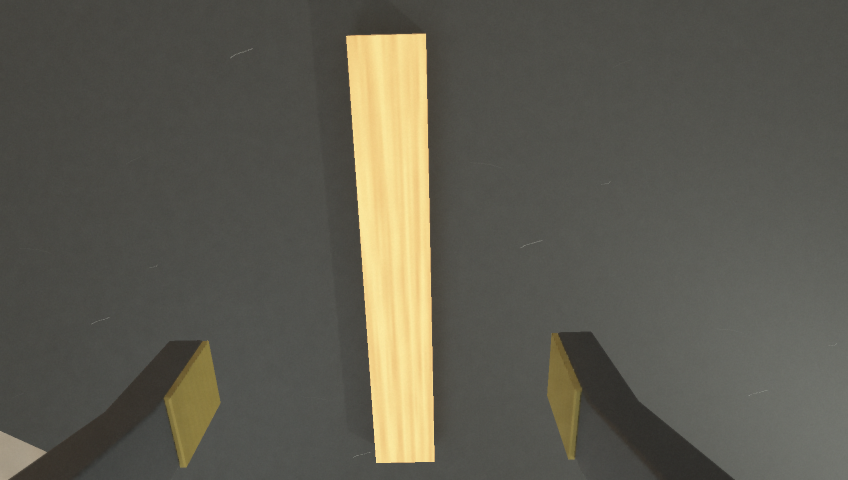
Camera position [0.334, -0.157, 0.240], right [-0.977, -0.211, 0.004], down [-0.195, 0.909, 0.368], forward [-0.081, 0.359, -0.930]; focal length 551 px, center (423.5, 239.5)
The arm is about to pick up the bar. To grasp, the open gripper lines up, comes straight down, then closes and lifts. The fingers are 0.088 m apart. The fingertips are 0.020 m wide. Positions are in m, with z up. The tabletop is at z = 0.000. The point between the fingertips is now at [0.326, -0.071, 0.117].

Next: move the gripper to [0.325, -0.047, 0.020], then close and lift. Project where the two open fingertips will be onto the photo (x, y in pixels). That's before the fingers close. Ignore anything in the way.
[291, 289] and [489, 284]

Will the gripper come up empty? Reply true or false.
true

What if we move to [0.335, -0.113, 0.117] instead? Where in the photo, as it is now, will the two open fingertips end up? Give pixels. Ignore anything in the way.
[192, 220] and [566, 211]

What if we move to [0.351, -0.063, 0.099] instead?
[150, 344] and [447, 337]

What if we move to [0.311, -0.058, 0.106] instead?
[278, 396] and [577, 390]
